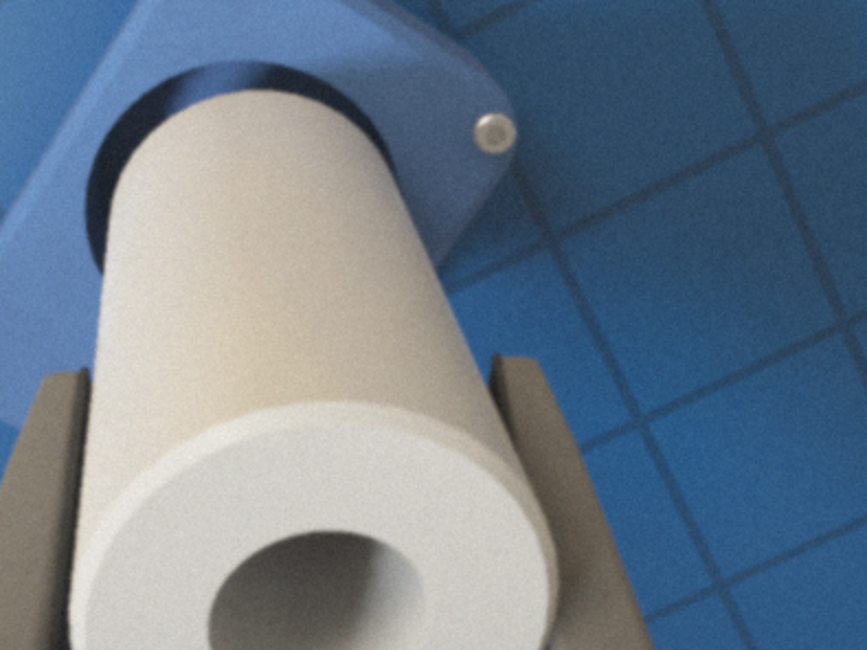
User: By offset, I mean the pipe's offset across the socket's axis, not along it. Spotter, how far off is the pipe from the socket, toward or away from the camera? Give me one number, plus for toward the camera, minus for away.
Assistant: -0.7 mm

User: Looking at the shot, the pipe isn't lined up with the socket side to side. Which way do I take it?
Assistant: Left

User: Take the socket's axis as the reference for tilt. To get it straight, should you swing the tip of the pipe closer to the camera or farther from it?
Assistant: farther

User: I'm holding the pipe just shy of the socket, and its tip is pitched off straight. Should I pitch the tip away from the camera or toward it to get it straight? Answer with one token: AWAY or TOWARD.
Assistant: AWAY

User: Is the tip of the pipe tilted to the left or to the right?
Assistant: The tip is tilted to the left.

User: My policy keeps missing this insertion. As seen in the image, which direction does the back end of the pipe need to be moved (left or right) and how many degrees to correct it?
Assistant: Left, 3 degrees

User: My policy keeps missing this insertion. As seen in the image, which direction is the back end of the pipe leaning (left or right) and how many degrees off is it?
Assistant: Right, 3 degrees
